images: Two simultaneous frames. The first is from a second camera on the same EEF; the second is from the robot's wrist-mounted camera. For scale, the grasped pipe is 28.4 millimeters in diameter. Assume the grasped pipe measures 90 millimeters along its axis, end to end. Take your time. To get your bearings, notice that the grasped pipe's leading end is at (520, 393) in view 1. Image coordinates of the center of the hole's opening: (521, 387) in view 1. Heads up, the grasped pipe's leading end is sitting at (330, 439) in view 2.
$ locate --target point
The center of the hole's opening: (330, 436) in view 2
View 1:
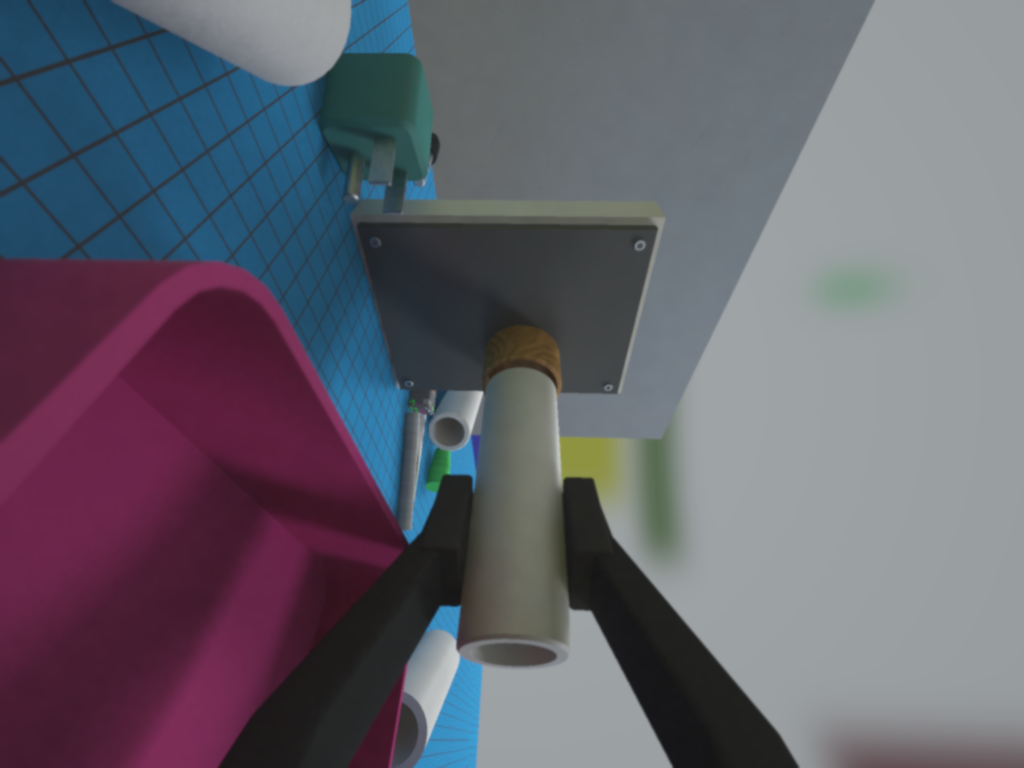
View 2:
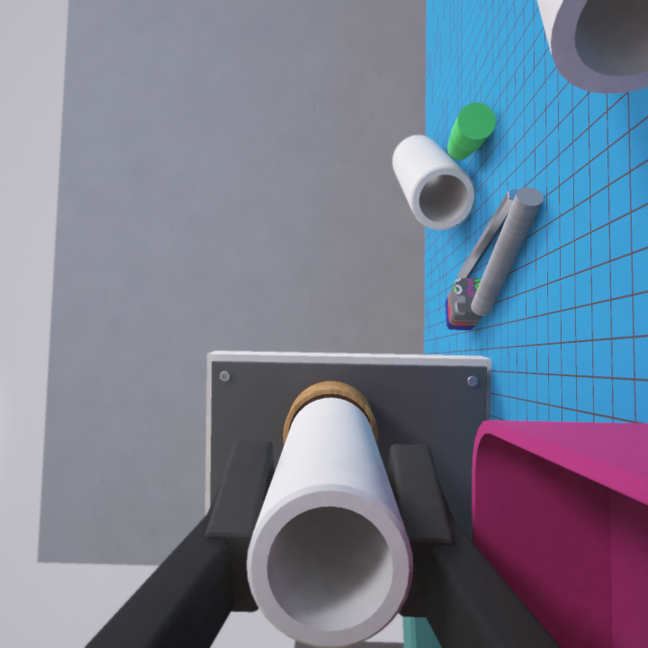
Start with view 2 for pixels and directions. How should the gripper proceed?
It's lined up and straight, so guide it straight in.
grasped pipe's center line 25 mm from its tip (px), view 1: (519, 443)
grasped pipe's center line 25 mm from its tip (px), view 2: (330, 460)
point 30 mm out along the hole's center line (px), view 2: (329, 460)
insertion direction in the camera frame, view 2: [0.02, -0.02, 1.00]
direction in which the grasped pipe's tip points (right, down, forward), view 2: [0.01, -0.02, 1.00]
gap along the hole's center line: 4 mm
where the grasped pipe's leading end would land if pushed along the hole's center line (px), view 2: (330, 436)
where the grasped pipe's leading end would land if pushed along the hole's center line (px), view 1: (520, 386)
